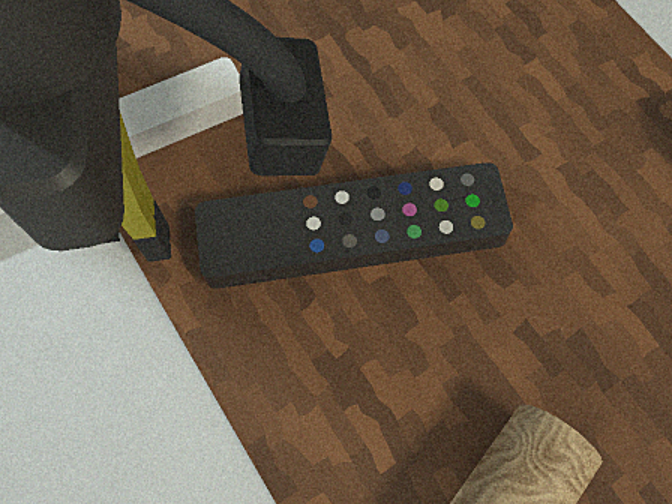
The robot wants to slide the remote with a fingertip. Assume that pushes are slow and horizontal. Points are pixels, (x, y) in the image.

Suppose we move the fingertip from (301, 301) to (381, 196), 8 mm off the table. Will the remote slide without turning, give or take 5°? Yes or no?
Yes
